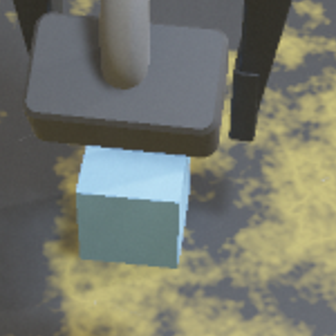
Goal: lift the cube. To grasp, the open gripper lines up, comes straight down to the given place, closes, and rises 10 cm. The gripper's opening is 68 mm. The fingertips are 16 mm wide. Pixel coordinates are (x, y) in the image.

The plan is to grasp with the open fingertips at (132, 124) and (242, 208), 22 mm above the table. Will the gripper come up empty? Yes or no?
Yes
